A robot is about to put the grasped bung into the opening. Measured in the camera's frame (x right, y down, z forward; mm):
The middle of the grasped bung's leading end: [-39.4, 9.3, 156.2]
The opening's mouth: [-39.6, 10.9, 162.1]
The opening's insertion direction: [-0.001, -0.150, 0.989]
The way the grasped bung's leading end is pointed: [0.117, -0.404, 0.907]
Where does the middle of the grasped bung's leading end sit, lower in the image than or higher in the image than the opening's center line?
higher
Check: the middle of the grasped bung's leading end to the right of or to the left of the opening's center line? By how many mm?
0 mm
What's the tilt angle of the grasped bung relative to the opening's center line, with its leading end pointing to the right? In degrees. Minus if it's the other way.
+7
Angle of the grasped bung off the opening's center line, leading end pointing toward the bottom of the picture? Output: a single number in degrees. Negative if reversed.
-15
